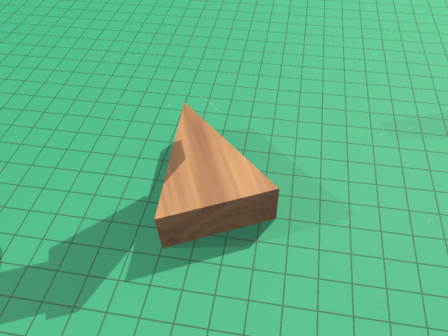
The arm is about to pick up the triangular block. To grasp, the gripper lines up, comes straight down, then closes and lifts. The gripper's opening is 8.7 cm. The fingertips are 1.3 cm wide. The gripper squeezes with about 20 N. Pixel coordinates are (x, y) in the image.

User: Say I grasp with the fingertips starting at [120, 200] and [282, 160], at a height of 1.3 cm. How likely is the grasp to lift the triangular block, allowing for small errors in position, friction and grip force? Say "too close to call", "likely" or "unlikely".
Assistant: likely
